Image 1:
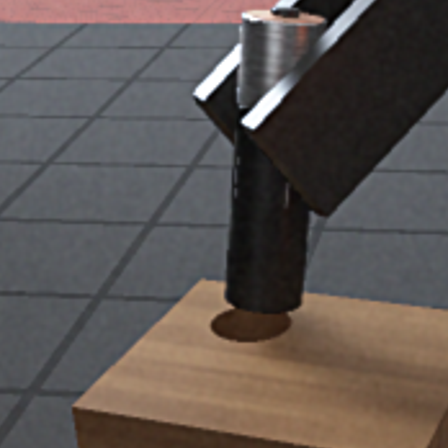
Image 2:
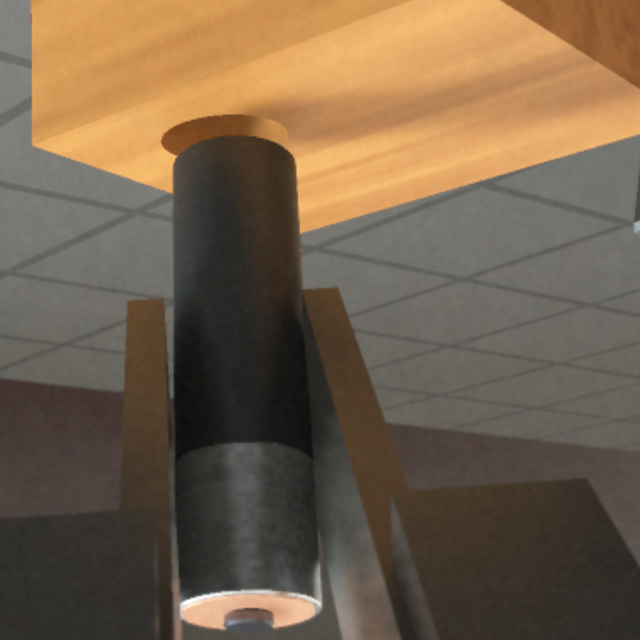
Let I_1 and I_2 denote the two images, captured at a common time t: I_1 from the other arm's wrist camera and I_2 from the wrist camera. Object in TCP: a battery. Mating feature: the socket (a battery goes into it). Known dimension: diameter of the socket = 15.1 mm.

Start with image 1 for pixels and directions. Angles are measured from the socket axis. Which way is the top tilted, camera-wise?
Away from the camera.
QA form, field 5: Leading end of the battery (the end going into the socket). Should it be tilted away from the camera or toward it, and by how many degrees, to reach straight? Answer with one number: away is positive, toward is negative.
6°
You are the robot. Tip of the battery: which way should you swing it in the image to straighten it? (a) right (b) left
a
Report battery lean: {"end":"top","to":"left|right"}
{"end":"top","to":"right"}
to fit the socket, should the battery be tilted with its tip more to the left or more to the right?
right
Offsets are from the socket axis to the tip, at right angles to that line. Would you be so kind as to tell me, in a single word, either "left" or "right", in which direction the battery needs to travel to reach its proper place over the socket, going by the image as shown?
left
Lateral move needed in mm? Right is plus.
-2.5 mm
